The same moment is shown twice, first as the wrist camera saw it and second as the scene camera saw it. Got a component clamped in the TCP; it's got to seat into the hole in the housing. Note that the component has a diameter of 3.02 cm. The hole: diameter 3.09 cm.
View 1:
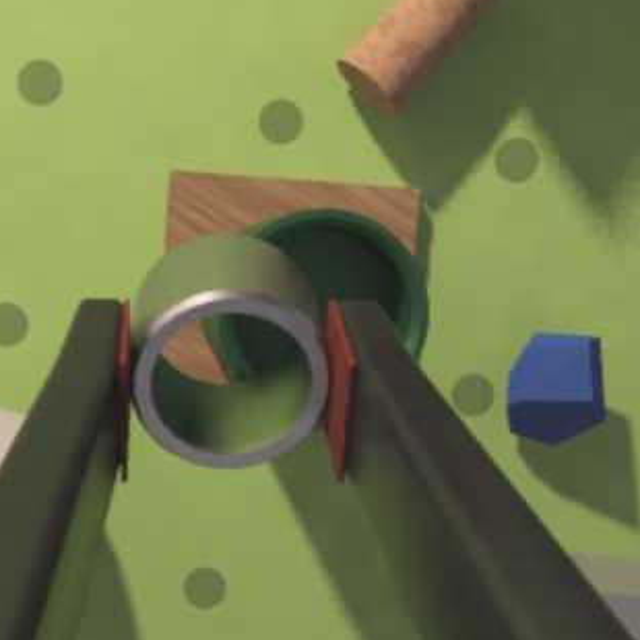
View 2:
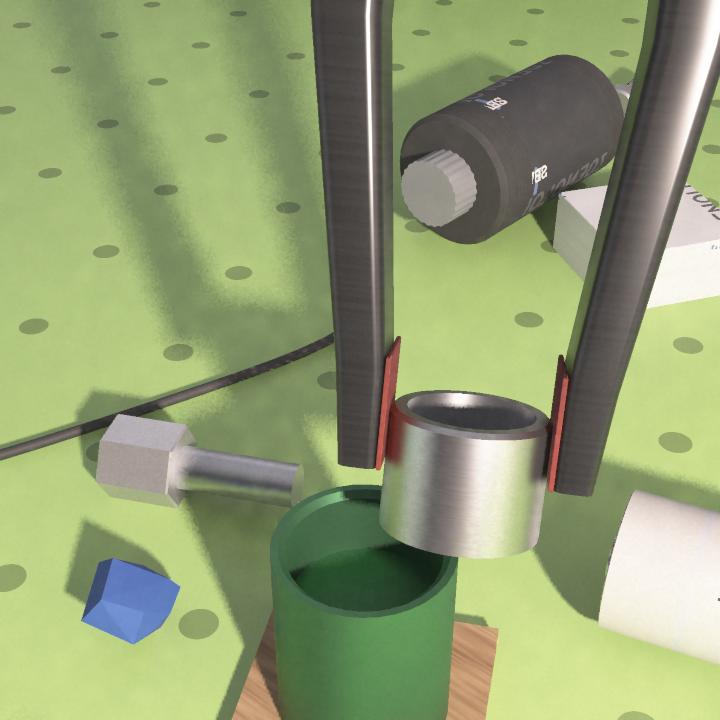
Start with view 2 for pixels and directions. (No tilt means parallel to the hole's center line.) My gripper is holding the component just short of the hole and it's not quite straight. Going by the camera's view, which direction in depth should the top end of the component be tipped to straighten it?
Toward the camera

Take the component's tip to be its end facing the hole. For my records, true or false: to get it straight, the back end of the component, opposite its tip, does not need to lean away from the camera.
True

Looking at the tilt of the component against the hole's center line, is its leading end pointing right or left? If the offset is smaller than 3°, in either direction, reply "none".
Left

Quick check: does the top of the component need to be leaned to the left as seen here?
Yes.

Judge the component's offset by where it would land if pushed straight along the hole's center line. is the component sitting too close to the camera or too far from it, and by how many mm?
too close to the camera, 1 mm
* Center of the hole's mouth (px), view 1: [323, 315]
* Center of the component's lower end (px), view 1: [224, 320]
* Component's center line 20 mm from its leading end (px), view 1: [230, 377]
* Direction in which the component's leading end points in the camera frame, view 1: [0.00, -0.48, 0.88]
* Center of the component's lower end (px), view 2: [458, 526]
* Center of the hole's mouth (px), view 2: [364, 546]
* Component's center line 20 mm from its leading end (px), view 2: [470, 425]
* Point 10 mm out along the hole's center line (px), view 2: [364, 508]
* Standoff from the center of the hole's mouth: 7 mm
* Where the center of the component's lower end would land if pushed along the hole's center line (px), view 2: [456, 554]
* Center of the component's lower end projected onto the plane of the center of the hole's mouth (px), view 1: [220, 317]
